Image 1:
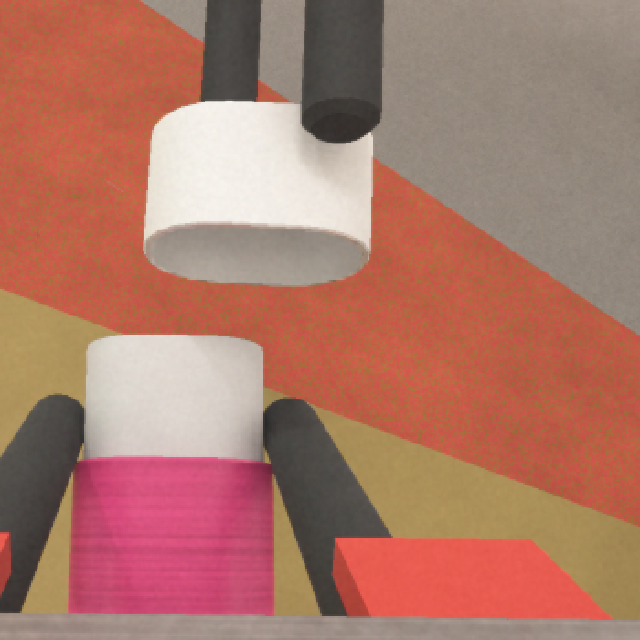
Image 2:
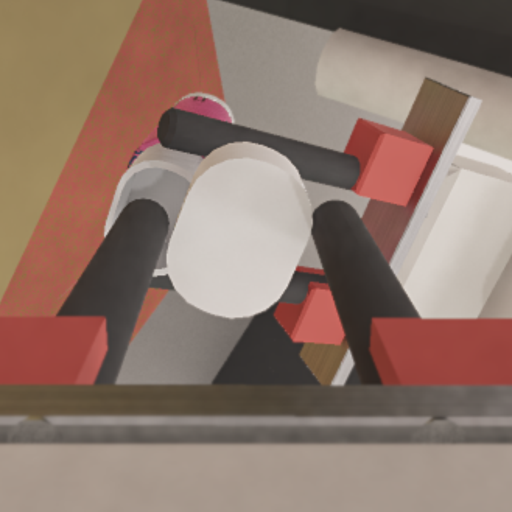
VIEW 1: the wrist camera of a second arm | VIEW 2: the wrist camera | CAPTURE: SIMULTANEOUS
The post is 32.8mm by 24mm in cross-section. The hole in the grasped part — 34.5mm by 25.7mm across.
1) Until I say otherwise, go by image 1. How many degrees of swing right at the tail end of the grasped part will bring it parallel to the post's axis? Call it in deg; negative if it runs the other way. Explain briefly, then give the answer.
Leading end at (255, 258)
10 mm back along its center line: (257, 201)
If it were straight, that would be at (254, 202)
The difference has a component of 3.0 px right
At about 5.99 px/mm, that's 3.0 / 5.99 = 0.5 mm
Its tail end leans asin(0.5 / 10) = 3° that way, so its leading end points left
Final answer: -3
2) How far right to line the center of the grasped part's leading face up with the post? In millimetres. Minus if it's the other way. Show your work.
Leading end at (255, 258), post at (175, 352)
Gap along the axis ≈ 11.0 mm
Pushed straight on, it lands at (255, 322)
Its miss has a component of 79.5 px right
Scale that way ≈ 5.71 px/mm
Offset = 79.5 / 5.71 = 13.9 mm
Final answer: -13.9
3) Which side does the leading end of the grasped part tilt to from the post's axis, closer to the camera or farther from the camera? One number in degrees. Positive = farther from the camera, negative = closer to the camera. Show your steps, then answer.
Leading end at (255, 258)
10 mm back along its center line: (257, 201)
If it were straight, that would be at (254, 202)
The difference has a component of 0.7 px closer to the camera
At about 2.69 px/mm, that's 0.7 / 2.69 = 0.3 mm
Its tail end leans asin(0.3 / 10) = 2° that way, so its leading end points farther from the camera
Final answer: 2
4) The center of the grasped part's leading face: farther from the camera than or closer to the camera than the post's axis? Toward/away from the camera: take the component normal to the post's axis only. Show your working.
Image 1: leading end at (255, 258), post at (175, 352)
Image 2: leading end at (239, 215), post at (154, 219)
Let g be the gap along the axis, d the offset away from image 1's camera, and s the offset to the right in image 1
s ≈ 13.9 mm
In image 1 it looks 15.7 mm out along the axis: 0.97 g - 0.25 d + 0.01 s = 15.7
In image 2 it looks 18.0 mm across the axis (right is positive): -1.0 d - 0.09 s = 18.0
Solving: g = 11.1 mm, d = -19.3 mm
Final answer: Closer
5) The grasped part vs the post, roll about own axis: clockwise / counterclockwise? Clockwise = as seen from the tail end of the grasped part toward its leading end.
Clockwise
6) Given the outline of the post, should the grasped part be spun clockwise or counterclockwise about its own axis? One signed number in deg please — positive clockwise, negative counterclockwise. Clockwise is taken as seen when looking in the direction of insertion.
-2
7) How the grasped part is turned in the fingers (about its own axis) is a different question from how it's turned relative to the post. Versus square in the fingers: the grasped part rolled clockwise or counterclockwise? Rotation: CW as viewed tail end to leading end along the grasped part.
Clockwise
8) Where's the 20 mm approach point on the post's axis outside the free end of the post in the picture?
(176, 251)
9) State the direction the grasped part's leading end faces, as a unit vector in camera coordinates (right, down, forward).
[-0.06, 0.98, -0.16]
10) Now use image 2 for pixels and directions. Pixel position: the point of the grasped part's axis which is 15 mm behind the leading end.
(238, 234)
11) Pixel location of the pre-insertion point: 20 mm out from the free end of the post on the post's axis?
(140, 247)
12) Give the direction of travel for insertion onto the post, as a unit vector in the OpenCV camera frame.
[0.03, -0.32, 0.95]
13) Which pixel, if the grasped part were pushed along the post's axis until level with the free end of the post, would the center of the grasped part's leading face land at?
(241, 201)
